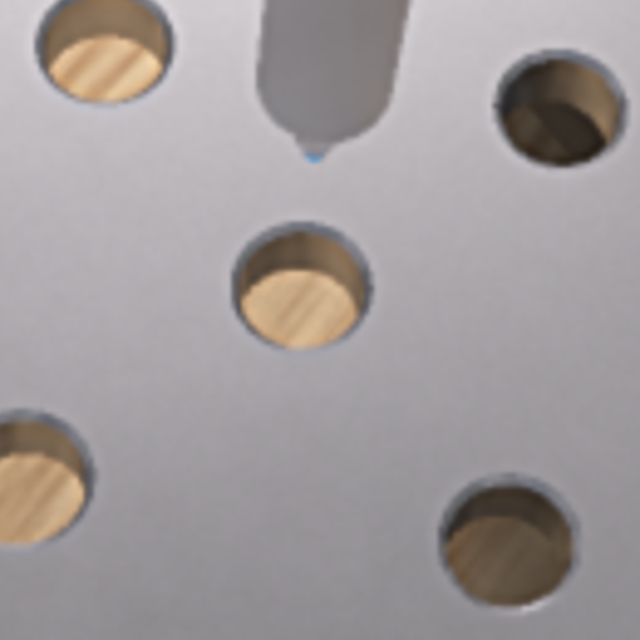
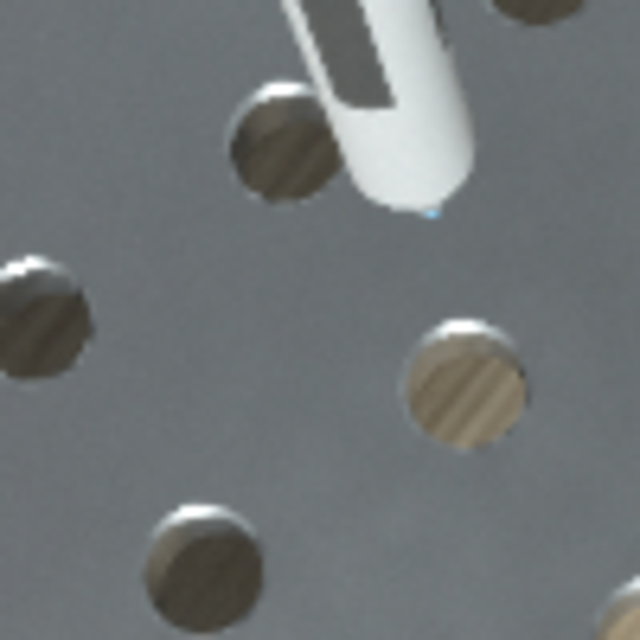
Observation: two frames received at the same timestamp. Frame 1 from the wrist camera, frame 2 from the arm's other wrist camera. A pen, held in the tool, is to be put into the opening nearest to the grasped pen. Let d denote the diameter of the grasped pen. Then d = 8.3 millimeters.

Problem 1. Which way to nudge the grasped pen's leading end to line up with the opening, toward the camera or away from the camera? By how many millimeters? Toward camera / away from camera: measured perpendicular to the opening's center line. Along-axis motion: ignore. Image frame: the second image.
3.8 mm toward
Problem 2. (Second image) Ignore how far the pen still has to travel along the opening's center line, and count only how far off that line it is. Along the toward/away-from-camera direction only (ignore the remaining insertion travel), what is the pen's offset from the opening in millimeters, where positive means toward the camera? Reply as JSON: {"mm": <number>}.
{"mm": -3.8}
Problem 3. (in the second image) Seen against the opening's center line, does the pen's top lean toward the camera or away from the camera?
Away
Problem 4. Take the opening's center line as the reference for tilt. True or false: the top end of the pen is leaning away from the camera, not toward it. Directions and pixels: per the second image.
True
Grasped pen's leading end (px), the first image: (313,156)
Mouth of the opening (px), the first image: (302,286)
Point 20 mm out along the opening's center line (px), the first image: (313,171)
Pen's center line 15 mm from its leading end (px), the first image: (328,59)
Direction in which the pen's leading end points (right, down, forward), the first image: [-0.16, 0.42, 0.89]
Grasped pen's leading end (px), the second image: (431,211)
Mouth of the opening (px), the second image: (465,386)
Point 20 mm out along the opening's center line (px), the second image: (439,316)
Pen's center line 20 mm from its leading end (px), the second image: (394,100)
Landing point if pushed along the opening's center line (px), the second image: (472,333)
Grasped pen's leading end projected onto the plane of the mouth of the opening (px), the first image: (295,339)
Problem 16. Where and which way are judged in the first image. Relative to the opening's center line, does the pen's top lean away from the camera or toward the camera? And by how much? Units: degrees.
2.3 degrees toward
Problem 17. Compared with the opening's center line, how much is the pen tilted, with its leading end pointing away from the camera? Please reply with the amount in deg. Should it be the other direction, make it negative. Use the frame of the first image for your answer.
+2.3
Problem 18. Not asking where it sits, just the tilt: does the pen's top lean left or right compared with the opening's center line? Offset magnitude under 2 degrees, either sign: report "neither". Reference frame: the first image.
neither
